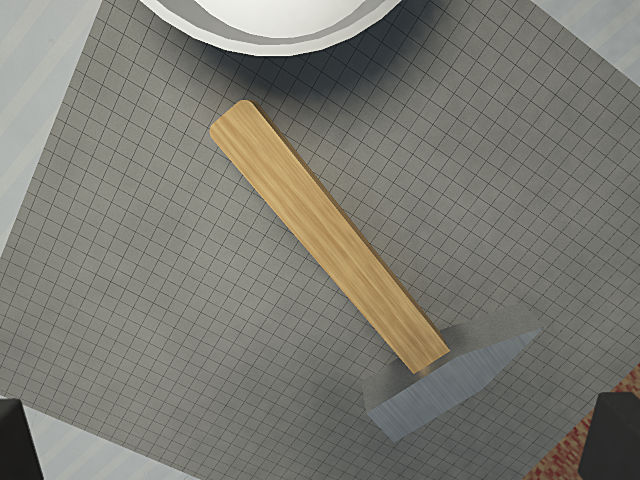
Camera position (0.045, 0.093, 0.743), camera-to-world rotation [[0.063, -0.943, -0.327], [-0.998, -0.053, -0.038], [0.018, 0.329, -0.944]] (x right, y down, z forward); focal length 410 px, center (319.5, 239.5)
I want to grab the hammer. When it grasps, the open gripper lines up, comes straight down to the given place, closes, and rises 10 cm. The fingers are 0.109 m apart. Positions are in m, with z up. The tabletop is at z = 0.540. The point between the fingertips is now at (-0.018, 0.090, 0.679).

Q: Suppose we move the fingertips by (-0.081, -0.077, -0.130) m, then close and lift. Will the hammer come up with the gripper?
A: Yes

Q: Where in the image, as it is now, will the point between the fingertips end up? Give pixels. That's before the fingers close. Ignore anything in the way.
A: (439, 375)
